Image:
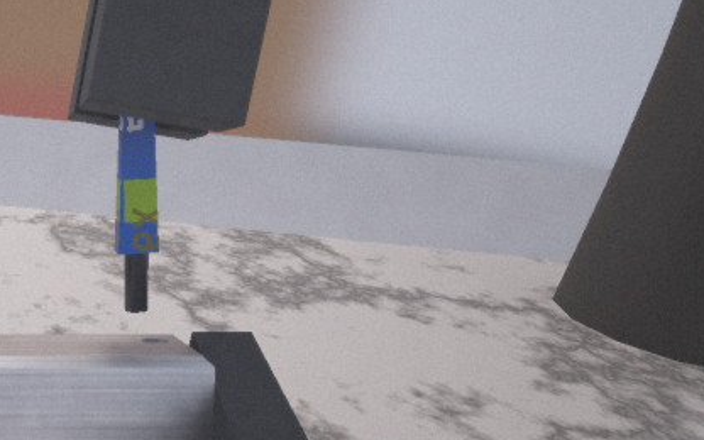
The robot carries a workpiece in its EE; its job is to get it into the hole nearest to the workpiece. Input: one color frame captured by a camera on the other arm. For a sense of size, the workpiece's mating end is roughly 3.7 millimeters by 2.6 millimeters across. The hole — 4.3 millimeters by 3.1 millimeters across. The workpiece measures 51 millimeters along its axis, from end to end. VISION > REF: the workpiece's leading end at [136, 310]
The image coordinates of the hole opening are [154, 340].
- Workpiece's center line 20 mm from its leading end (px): [136, 187]
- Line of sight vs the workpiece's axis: 71°

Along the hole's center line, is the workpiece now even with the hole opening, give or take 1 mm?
No
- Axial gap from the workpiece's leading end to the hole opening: 5.5 mm
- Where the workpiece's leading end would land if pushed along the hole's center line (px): [135, 343]

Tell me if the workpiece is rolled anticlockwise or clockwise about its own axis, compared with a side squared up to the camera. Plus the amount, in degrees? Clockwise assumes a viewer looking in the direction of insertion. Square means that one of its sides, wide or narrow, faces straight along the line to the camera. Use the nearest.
Unclear from this view: probably between 5° clockwise and 28° anticlockwise. I'd look again from closer, or from another side.

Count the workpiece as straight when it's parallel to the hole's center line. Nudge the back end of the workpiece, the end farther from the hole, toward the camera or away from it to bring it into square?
Away from it

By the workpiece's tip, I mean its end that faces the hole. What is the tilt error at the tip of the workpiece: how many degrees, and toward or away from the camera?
9° away from the camera

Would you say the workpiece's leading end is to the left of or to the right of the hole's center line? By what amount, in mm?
3.1 mm left

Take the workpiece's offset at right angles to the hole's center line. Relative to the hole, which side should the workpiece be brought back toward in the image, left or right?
Right

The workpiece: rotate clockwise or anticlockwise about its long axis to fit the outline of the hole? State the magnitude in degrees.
Hard to tell from this view: probably between 14° clockwise and 19° anticlockwise. I'd look again from closer, or from another side.

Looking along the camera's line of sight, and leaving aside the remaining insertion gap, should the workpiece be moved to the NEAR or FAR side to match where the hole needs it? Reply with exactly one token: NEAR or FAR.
FAR

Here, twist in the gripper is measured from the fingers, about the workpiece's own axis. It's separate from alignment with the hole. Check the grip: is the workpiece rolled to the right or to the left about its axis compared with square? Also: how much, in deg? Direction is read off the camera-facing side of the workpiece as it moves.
Can't tell exactly from this view: probably between 5° left and 29° right. I'd look again from closer, or from another side.
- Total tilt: 9°
